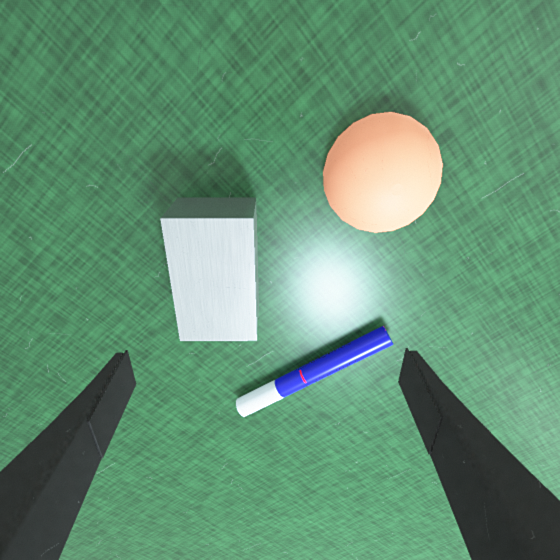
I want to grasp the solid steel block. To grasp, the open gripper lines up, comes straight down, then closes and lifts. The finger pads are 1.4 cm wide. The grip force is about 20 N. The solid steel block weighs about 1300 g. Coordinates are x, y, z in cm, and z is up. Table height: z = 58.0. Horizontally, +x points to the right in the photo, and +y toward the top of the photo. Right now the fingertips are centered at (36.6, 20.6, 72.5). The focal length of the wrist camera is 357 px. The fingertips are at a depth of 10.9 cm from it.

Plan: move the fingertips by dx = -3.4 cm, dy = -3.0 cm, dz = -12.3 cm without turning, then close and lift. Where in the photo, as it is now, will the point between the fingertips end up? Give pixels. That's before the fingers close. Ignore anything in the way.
(217, 270)

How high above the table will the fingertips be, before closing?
2.2 cm

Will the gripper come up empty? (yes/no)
no

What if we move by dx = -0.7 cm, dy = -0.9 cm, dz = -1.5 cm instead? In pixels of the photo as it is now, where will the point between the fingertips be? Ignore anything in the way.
(248, 355)

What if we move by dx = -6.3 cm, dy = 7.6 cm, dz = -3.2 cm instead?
(37, 79)

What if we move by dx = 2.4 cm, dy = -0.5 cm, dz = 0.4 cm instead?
(346, 387)

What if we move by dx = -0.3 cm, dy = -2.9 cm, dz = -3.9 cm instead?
(263, 353)

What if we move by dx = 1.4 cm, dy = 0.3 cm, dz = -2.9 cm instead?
(306, 305)

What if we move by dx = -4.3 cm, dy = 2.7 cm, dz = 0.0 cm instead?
(104, 290)

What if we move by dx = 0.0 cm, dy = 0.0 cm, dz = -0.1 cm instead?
(268, 363)

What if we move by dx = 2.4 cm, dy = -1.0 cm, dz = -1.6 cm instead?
(334, 355)
